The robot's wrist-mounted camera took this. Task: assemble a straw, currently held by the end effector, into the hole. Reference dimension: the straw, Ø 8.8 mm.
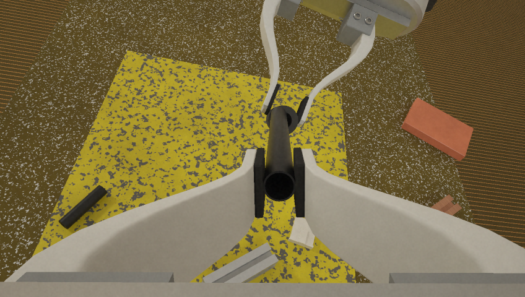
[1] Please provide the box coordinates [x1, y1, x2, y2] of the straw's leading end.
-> [271, 106, 286, 121]
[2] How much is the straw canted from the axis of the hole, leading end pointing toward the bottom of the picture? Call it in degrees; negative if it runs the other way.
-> -9.8
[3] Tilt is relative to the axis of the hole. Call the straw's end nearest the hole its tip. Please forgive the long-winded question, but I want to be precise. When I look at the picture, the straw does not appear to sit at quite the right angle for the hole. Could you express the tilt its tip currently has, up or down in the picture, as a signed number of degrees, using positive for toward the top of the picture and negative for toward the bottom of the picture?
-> +9.8°
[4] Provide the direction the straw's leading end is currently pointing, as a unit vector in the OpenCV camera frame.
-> [0.03, -0.25, 0.97]
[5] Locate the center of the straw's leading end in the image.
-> (278, 114)
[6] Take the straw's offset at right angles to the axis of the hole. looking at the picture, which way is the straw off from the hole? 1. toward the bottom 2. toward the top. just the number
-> 2
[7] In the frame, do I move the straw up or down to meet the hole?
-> down
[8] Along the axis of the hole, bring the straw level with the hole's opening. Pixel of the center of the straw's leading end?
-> (278, 114)
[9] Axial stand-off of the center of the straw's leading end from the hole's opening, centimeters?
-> Can't tell exactly when looking along the axis: about 0.00 to 1.00 cm. A side view would help.
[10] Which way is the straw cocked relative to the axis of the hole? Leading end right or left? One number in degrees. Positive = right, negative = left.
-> 3.9
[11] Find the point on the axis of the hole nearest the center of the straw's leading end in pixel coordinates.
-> (283, 120)
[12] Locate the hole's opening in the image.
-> (283, 120)
